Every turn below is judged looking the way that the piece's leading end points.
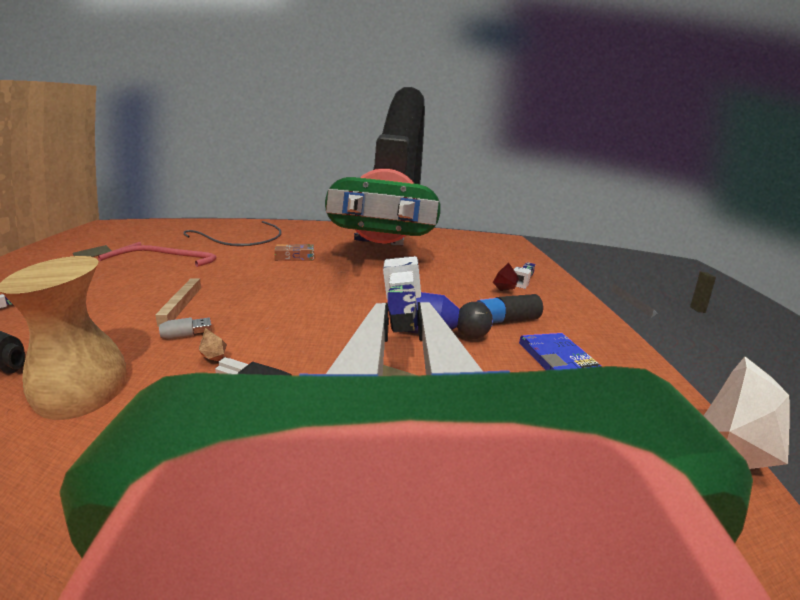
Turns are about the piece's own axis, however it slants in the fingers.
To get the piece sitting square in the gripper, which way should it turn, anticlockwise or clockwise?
clockwise
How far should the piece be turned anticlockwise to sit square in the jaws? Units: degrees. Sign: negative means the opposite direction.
-5.3
